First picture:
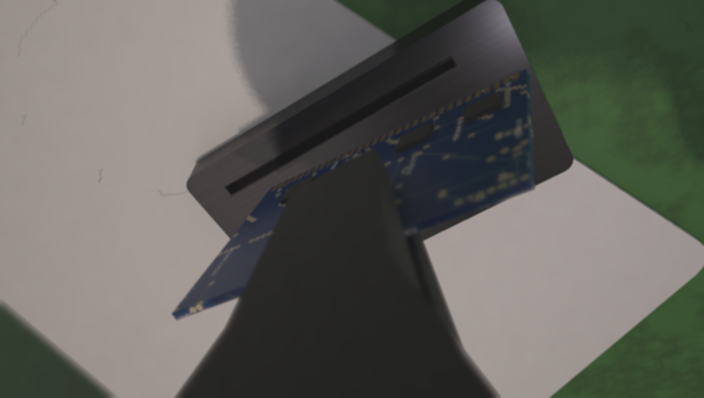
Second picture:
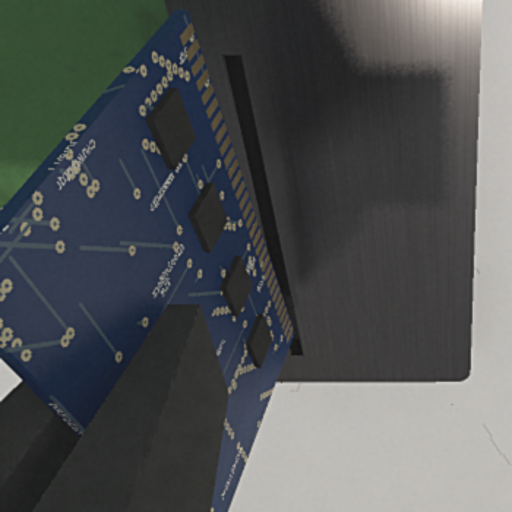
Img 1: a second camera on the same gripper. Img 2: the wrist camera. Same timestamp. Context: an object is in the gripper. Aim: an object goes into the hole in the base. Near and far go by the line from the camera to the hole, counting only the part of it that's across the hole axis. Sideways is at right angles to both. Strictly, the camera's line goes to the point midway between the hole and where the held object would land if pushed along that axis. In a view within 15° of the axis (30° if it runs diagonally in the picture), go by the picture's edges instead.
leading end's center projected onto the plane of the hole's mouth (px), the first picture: (383, 112)
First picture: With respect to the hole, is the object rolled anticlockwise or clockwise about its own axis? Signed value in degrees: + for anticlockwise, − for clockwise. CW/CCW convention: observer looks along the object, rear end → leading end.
0
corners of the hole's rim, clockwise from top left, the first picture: (225, 187), (450, 57), (455, 67), (231, 195)
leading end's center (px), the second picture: (250, 210)
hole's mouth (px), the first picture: (333, 130)
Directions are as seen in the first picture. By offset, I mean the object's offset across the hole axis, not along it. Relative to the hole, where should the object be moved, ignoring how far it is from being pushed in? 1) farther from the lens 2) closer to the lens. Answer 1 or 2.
1
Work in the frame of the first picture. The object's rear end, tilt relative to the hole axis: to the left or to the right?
left
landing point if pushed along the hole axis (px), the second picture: (268, 171)
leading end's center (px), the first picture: (386, 137)
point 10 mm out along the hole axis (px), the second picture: (258, 260)
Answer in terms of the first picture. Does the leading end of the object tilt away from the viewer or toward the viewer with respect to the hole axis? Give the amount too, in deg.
away, 1 degree
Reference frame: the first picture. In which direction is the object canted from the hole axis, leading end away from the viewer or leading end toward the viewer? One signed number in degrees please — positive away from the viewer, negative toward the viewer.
1
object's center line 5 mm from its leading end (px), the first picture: (381, 146)
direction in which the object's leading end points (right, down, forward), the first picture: [0.25, -0.48, 0.84]
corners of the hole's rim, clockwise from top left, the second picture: (223, 57), (240, 57), (302, 355), (291, 355)
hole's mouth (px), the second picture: (270, 232)
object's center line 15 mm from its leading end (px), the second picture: (217, 275)
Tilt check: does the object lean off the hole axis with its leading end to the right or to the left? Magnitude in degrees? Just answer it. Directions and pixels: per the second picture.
right, 1 degree
